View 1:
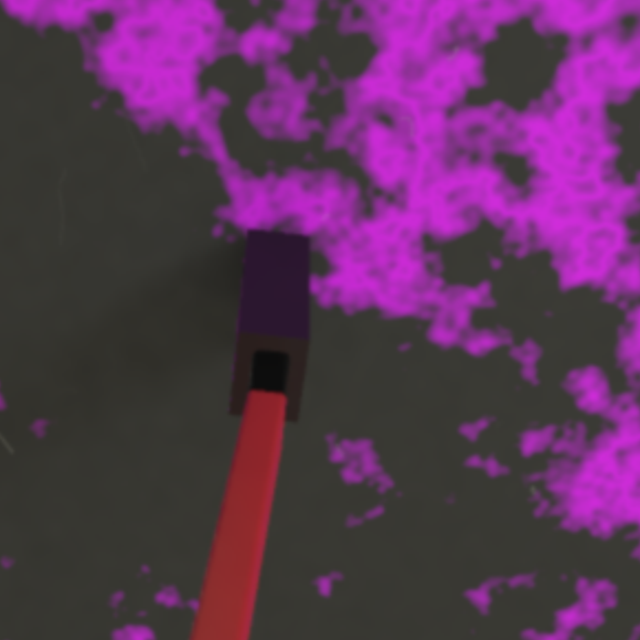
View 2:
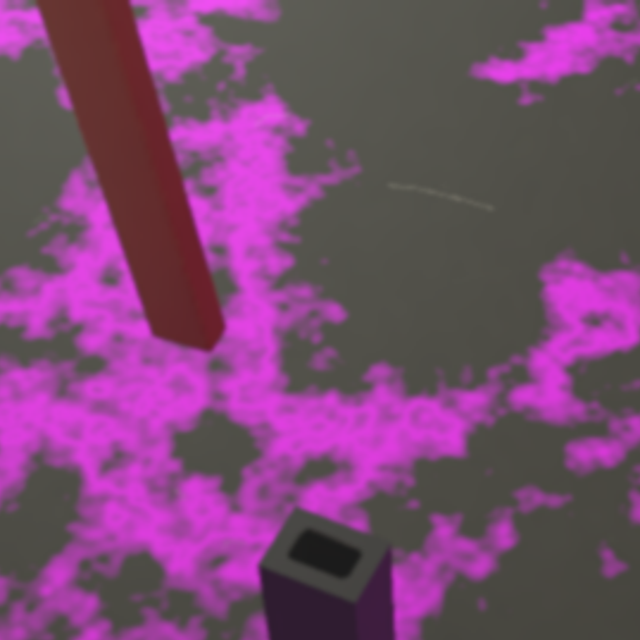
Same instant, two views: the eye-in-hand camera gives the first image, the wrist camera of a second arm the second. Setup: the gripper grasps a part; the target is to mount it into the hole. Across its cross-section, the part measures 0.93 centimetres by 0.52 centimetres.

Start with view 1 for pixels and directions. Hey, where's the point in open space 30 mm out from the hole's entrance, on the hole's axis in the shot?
[263, 475]
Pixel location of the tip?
[264, 423]
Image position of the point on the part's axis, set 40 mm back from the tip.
[231, 586]
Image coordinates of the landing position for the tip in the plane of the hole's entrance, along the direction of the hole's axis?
[271, 287]
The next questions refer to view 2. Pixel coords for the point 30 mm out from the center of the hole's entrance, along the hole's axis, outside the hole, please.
[312, 425]
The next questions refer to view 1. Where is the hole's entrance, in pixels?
[268, 378]
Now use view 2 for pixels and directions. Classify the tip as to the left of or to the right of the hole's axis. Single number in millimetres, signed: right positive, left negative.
-14.6
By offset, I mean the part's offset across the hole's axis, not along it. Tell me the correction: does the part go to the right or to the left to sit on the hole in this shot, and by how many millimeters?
To the right, 14.6 millimeters
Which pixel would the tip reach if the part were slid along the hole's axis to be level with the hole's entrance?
[221, 521]
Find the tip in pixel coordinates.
[188, 330]
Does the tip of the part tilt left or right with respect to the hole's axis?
right
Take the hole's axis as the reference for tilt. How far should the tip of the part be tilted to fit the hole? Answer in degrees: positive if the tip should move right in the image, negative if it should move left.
-5°
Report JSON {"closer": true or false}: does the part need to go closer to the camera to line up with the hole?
{"closer": true}
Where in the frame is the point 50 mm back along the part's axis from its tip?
[94, 37]
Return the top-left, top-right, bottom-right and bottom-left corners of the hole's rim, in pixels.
[303, 526], [364, 550], [345, 579], [285, 556]
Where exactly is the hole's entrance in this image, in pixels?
[324, 553]
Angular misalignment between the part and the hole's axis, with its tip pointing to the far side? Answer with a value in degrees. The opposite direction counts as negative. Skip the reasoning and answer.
+1
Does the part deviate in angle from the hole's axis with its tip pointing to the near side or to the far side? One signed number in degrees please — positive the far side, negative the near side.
+1
